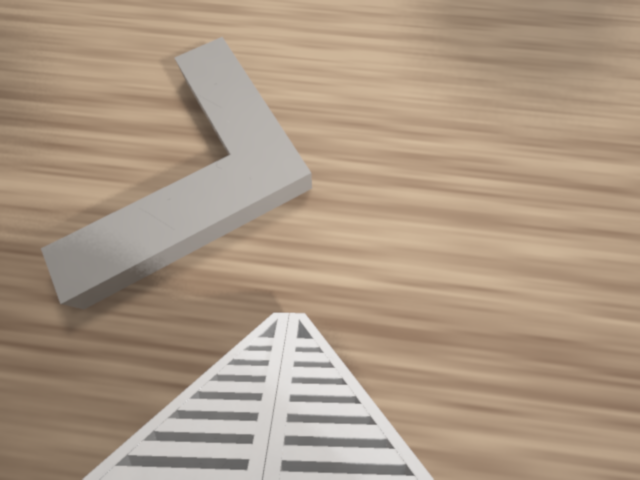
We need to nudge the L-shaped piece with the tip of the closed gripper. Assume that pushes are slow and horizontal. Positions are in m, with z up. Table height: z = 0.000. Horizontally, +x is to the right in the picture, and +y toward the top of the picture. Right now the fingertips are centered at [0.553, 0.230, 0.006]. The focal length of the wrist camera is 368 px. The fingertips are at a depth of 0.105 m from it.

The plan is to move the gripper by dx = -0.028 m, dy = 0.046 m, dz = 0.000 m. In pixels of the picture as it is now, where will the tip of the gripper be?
[208, 185]

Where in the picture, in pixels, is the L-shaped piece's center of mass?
[203, 171]

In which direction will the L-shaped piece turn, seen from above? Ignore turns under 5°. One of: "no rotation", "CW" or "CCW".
no rotation

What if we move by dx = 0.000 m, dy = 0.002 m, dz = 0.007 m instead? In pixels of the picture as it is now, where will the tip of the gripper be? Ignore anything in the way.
[287, 320]

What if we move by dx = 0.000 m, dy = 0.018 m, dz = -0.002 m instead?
[292, 269]

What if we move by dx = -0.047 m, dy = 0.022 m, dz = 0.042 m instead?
[38, 196]
